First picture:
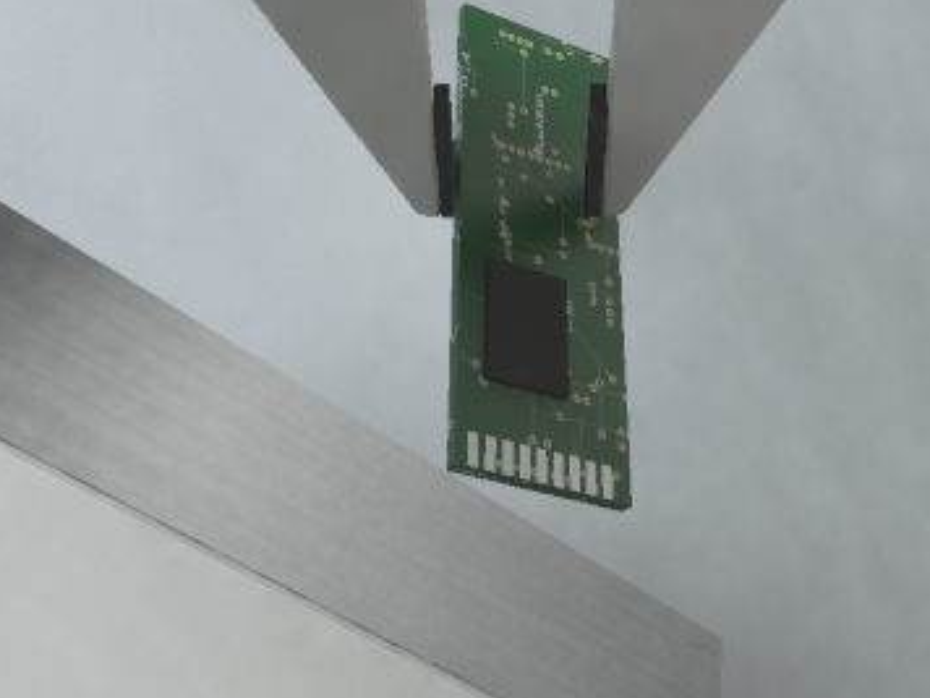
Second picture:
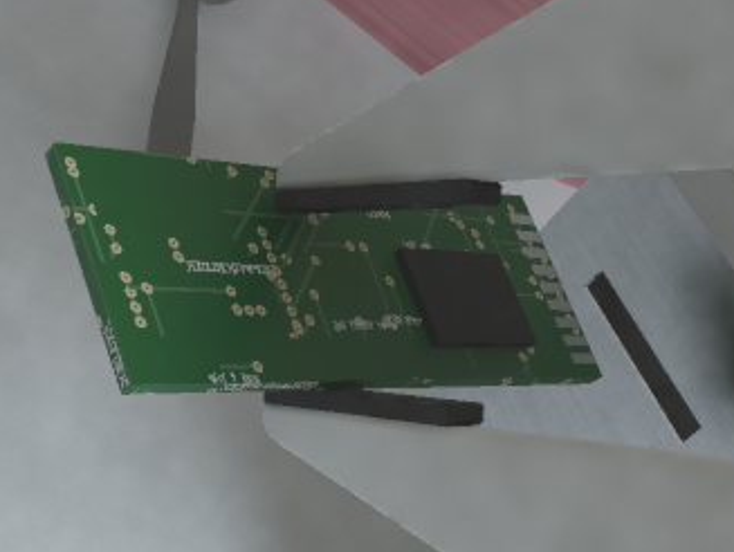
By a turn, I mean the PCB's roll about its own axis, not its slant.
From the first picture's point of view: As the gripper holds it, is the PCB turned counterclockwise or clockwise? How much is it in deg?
32° clockwise

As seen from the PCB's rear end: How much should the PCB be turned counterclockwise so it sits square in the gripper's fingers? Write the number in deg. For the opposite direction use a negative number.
-32

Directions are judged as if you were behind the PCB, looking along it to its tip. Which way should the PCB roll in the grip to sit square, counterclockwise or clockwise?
Clockwise
